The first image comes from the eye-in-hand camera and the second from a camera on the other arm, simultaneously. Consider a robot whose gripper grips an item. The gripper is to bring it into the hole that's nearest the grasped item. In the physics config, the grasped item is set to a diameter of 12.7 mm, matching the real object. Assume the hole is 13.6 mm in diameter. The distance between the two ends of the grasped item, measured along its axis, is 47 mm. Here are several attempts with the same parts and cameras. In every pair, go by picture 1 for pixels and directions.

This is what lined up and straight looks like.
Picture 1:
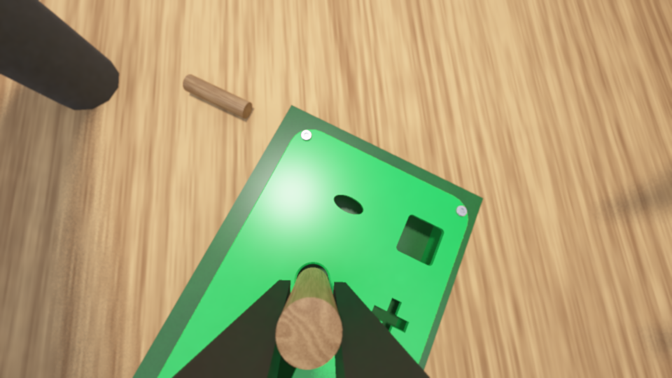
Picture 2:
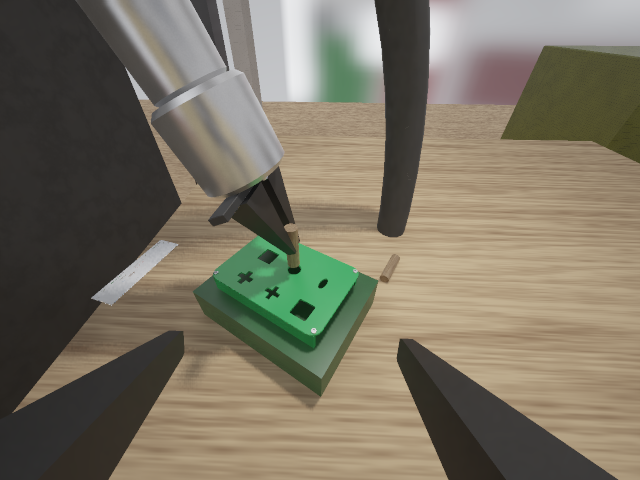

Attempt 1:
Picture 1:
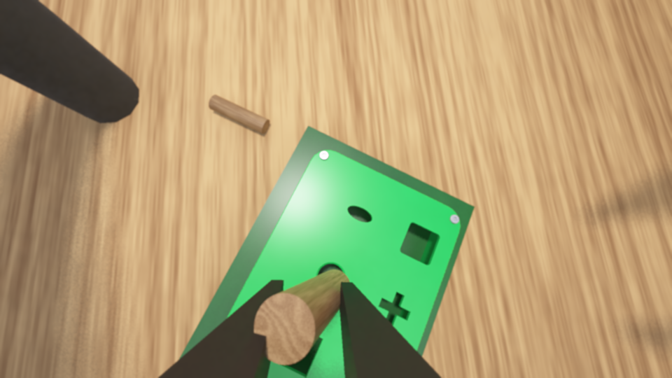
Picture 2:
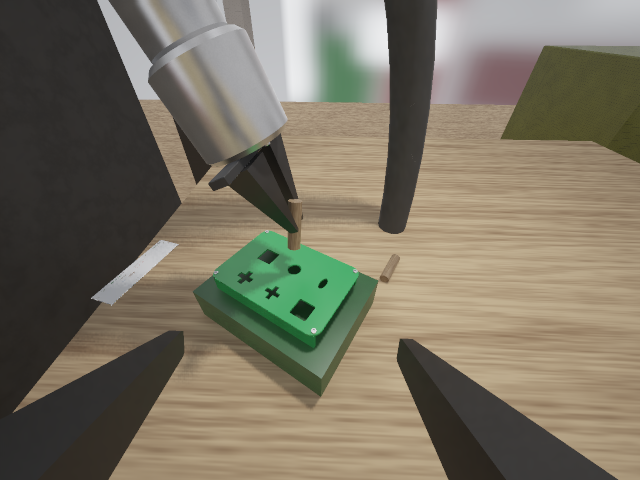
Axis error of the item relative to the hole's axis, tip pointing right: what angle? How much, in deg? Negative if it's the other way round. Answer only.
17

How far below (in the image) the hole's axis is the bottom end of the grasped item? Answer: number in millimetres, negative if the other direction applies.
-1.5

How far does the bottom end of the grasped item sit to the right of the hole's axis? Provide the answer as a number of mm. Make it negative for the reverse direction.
-0.6
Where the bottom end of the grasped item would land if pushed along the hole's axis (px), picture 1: [329, 274]
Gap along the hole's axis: 31.2 mm
